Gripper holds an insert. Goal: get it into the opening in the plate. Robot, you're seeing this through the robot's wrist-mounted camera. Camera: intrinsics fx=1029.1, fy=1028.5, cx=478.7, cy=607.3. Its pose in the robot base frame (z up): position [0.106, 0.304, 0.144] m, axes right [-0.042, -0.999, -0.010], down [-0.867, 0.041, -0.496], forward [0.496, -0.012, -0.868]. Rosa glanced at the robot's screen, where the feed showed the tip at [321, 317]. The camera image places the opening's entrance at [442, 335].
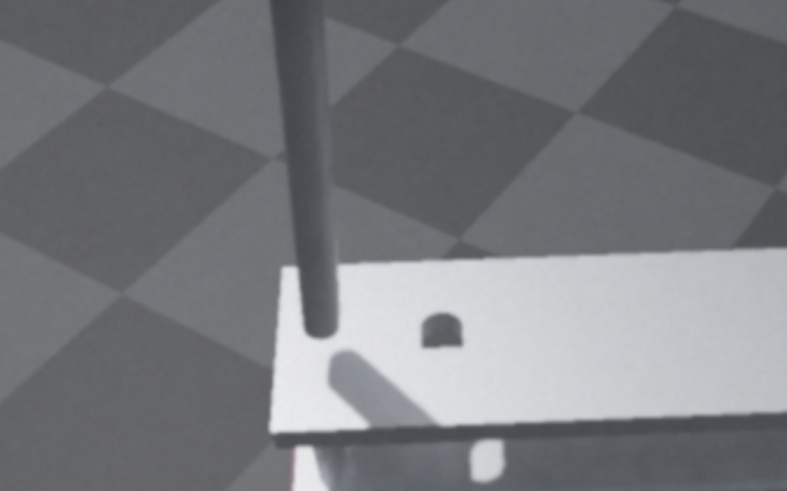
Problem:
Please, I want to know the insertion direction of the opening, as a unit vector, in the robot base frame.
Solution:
[0.00, 0.00, -1.00]
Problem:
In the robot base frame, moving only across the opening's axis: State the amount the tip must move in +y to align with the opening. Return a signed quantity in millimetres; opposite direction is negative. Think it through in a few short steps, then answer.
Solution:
Move right ≈ 13.9 mm, along [0.09, -1.00, 0.00]
Move away from the camera ≈ 0.8 mm, along [1.00, 0.09, 0.00]
y: 13.9 × -1.0 + 0.8 × 0.09 = -13.8 mm
Final answer: -13.8
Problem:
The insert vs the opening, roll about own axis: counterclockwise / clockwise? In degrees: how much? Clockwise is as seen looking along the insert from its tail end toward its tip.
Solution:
Clockwise, 1 degree
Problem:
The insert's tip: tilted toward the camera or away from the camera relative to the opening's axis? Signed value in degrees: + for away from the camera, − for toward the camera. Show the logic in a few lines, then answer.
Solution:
If it were straight, the insert would be seen about 46° from end-on
It's seen about 45° from end-on
Its tail end leans 46 - 45 = 1° toward the camera, so its tip points away from the camera
Final answer: 1
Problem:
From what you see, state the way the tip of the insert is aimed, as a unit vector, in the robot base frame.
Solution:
[0.00, 0.09, -1.00]
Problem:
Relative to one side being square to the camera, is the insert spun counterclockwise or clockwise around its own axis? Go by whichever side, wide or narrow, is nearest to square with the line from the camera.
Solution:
Clockwise
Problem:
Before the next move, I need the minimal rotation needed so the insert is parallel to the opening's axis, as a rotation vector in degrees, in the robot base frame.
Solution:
[-5, 0, 0]
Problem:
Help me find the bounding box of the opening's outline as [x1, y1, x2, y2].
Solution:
[420, 311, 464, 360]
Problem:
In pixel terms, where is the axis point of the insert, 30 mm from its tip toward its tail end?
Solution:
[302, 74]
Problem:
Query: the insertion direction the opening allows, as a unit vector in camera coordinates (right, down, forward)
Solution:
[0.01, 0.50, 0.87]
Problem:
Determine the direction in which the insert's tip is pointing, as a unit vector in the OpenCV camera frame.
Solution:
[-0.08, 0.49, 0.87]
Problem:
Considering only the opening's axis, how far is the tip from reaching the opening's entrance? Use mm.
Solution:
5.7 mm
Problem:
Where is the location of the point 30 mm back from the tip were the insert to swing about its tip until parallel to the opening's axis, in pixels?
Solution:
[274, 73]
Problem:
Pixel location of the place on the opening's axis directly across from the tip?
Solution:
[440, 300]
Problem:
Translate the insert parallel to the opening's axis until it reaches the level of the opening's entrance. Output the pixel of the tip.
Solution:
[328, 352]
